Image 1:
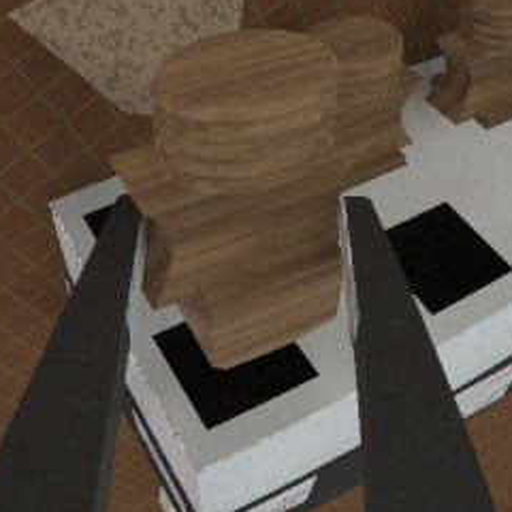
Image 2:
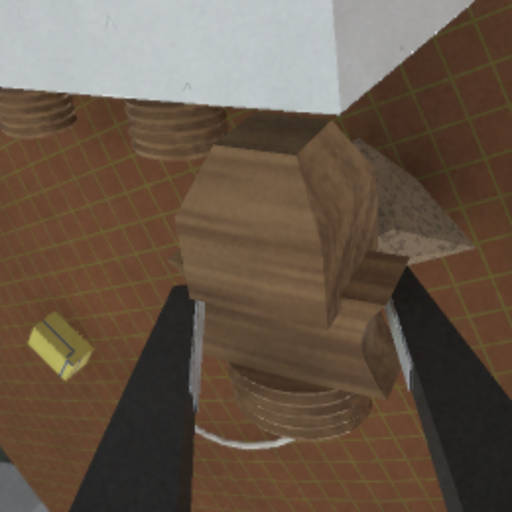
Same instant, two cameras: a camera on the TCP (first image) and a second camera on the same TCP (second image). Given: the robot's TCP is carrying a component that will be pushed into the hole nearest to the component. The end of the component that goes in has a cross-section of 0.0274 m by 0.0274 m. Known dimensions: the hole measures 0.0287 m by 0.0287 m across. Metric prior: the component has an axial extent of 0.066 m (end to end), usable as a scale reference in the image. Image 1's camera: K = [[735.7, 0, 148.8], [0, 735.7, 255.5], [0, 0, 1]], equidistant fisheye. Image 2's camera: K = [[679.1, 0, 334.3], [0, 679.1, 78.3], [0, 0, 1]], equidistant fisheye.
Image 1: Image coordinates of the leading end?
(243, 330)
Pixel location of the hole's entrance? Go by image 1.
(234, 355)
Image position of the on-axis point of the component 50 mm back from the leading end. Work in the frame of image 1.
(246, 144)
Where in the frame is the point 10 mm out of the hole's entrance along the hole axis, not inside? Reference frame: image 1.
(233, 330)
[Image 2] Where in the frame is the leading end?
(273, 132)
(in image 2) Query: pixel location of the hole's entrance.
(280, 63)
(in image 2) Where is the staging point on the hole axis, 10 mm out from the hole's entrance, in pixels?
(285, 119)
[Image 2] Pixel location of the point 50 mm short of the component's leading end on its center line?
(296, 351)
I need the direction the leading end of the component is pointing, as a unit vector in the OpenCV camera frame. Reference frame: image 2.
[-0.05, -0.94, -0.32]
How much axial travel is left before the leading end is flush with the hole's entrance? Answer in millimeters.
11.7 mm
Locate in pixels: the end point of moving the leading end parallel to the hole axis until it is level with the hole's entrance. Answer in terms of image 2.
(266, 66)
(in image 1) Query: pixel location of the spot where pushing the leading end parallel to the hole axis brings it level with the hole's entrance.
(243, 359)
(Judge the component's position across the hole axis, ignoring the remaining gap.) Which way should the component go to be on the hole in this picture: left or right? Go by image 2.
right
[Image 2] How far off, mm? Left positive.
2.3 mm
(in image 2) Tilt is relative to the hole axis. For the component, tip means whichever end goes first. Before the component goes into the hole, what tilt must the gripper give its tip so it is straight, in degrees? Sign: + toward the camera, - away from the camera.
-3°
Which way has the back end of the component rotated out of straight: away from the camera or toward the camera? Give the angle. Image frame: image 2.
Away from the camera, 3°
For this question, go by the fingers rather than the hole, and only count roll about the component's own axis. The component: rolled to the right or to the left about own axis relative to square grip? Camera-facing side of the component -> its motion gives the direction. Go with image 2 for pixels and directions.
Left
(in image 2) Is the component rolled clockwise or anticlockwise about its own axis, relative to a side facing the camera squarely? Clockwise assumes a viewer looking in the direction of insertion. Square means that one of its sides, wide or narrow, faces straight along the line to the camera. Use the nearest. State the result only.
Anticlockwise
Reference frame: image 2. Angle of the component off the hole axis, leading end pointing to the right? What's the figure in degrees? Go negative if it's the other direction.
+1
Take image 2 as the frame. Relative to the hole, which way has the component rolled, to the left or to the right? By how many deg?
Right, 2 degrees
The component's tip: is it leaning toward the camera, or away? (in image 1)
toward
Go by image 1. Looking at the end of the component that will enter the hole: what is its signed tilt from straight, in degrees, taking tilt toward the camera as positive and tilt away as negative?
3°
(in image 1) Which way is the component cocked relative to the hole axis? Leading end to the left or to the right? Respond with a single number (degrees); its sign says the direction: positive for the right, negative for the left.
-1
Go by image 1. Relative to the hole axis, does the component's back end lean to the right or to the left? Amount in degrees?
Right, 1 degree
